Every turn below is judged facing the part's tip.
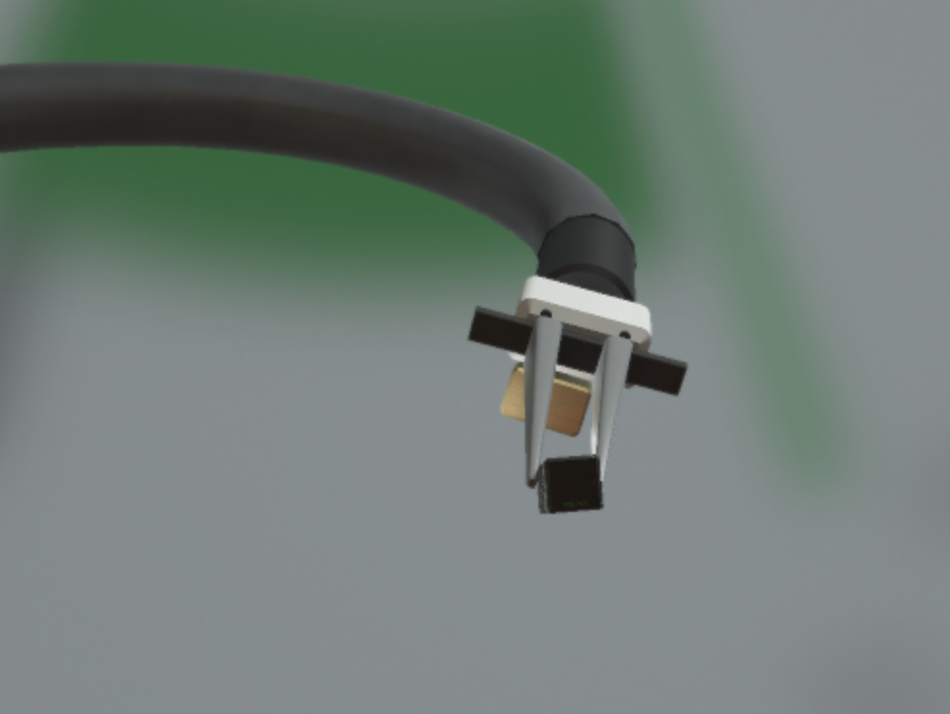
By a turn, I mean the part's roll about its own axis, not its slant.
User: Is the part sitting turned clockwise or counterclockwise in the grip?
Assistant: Counterclockwise

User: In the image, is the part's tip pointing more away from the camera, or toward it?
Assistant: Toward
